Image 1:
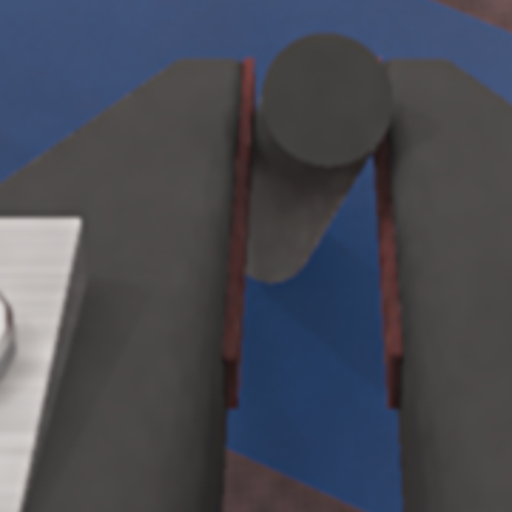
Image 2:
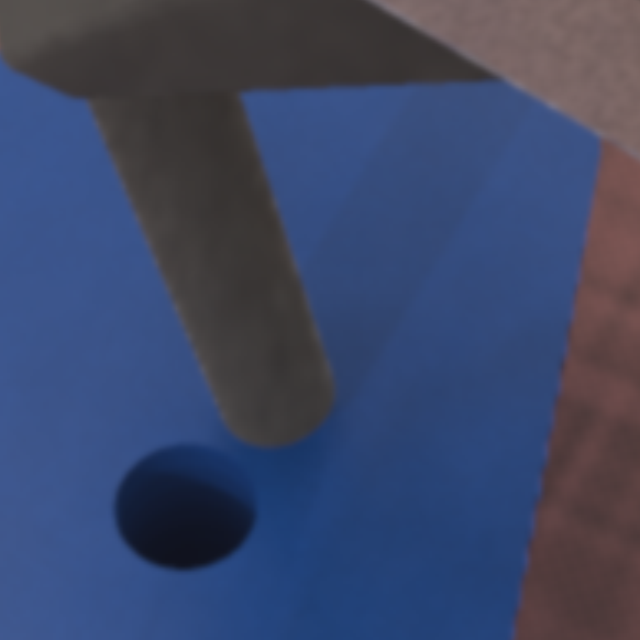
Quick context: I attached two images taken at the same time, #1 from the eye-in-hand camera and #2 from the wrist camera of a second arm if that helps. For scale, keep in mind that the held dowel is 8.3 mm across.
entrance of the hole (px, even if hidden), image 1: [208, 158]
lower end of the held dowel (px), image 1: [271, 238]
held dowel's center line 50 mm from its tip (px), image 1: [317, 122]
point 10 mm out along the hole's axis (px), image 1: [202, 154]
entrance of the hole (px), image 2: [185, 506]
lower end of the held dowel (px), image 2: [277, 397]
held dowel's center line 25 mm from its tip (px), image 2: [187, 157]
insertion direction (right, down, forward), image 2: [0.03, 0.39, 0.92]
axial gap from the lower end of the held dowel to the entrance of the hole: 1 mm
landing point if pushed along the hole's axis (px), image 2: [278, 407]
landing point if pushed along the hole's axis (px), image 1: [271, 237]

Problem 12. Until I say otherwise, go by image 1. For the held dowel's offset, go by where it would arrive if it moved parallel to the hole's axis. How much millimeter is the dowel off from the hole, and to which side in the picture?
7 mm to the right

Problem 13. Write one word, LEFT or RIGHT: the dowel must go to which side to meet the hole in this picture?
LEFT

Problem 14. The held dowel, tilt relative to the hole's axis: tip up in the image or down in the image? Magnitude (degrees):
down, 9°

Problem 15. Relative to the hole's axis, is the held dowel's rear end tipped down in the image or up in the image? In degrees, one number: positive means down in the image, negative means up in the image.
-9

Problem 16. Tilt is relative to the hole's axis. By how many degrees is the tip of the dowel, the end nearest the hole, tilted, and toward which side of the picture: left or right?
4° to the left

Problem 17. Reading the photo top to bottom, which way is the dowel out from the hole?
Toward the bottom

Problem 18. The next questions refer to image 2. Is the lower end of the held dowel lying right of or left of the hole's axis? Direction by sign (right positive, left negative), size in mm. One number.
7

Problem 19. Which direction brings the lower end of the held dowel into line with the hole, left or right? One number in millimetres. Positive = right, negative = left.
-7
